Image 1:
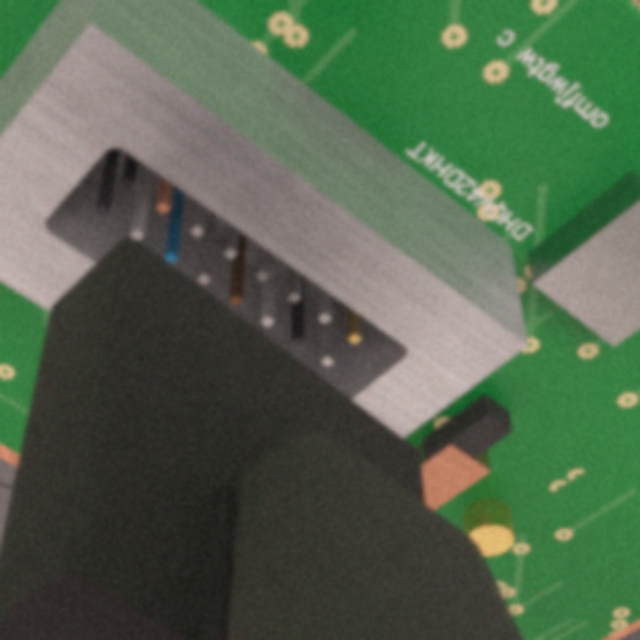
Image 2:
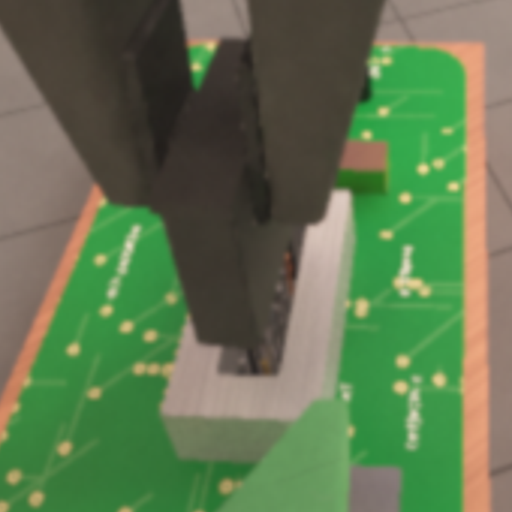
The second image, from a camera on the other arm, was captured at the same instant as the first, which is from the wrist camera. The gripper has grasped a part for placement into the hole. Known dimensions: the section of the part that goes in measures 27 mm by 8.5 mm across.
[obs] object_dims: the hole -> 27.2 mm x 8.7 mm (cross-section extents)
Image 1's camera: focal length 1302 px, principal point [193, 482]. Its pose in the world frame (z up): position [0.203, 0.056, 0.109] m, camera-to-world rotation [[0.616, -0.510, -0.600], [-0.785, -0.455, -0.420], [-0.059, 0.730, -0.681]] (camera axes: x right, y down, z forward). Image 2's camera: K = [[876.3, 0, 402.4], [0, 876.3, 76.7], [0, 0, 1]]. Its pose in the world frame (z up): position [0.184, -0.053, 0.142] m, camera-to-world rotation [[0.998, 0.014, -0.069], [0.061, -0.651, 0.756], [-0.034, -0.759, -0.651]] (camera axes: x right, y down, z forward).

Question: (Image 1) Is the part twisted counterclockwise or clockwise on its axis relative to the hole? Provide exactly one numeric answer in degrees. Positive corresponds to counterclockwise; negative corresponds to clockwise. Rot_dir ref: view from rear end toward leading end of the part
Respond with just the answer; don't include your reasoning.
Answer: -3.1

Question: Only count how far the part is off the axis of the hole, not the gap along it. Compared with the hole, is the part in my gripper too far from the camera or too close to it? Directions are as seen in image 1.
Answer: It's too far from the camera.

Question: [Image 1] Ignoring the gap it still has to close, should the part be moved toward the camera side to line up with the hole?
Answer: Yes

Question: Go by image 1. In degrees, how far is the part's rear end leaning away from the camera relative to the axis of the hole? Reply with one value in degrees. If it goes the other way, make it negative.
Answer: -1.3

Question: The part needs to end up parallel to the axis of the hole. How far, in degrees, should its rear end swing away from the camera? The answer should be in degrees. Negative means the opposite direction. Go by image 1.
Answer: +1.3
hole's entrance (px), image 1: [232, 290]
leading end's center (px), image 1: [243, 383]
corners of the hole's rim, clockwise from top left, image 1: [113, 142], [413, 351], [332, 415], [39, 226]
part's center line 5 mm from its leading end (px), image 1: [241, 434]
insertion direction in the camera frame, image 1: [0.06, -0.73, 0.68]
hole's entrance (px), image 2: [265, 290]
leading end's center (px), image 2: [253, 262]
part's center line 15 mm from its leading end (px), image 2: [239, 187]
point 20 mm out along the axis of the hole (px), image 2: [244, 198]
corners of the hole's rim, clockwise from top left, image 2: [253, 217], [308, 218], [279, 377], [214, 375]
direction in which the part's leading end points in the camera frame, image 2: [0.01, 0.77, 0.64]
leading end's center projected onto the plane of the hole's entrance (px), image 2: [262, 299]
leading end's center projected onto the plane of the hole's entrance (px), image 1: [247, 303]
